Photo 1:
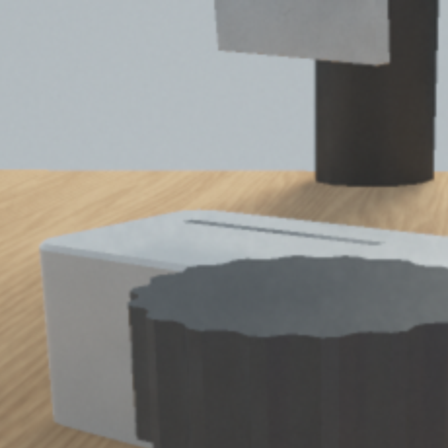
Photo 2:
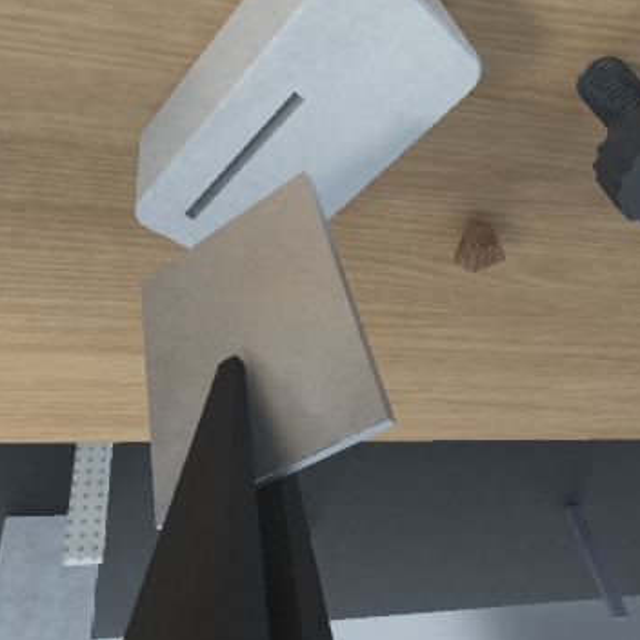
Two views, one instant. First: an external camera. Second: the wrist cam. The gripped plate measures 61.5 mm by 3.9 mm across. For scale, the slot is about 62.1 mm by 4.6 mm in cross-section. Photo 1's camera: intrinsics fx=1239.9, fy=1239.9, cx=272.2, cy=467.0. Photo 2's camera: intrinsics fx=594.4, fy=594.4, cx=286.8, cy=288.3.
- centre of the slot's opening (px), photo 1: [278, 231]
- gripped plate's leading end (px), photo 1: [297, 56]
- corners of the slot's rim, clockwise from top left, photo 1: [181, 222], [192, 219], [386, 242], [375, 245]
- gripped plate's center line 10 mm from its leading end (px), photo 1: [295, 13]
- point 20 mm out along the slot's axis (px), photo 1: [276, 151]
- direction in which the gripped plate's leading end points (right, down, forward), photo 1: [0.07, 0.90, 0.43]
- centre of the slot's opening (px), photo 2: [240, 161]
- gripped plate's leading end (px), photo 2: [221, 232]
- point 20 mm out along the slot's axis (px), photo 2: [244, 198]
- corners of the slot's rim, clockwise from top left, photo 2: [294, 91], [305, 99], [194, 220], [183, 214]
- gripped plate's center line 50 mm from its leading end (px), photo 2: [249, 381]
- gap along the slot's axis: 0.0419 m
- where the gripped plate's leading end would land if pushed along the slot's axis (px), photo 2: [215, 148]
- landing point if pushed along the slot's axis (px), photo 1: [299, 225]

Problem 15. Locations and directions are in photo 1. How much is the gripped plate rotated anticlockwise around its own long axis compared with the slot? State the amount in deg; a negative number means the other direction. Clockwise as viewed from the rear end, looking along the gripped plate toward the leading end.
-13

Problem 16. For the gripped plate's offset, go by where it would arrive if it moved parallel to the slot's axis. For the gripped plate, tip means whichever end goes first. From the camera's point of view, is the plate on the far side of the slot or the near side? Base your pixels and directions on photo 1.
The far side

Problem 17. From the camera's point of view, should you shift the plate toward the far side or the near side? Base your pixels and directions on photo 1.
The near side

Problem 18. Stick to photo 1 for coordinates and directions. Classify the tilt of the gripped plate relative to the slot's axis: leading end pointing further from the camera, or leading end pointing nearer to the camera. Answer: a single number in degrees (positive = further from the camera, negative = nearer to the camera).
+5

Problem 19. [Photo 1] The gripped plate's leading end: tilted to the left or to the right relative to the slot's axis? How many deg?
right, 3 degrees
